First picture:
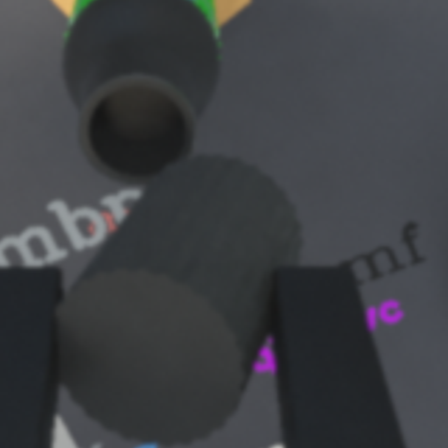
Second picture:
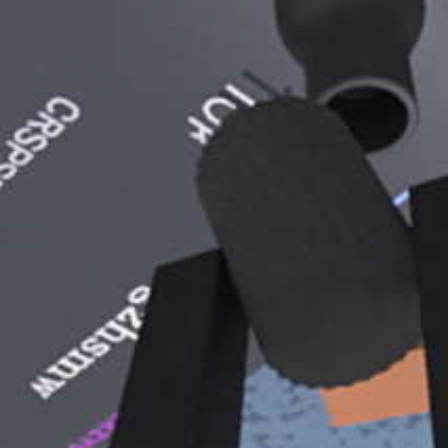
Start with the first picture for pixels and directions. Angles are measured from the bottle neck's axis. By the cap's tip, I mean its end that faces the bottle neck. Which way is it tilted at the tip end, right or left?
right

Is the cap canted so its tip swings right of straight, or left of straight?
Right

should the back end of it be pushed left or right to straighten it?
right

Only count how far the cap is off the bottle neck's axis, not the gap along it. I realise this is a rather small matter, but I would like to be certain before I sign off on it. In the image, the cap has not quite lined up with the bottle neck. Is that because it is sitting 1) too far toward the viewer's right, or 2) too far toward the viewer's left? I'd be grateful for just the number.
1

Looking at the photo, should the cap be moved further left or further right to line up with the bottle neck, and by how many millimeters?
Further left, 10.3 mm

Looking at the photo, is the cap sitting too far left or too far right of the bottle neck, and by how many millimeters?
Too far right, 10.3 mm

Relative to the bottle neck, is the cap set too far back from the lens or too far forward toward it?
Too far back from the lens, 8.6 mm.

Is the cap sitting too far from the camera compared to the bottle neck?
Yes
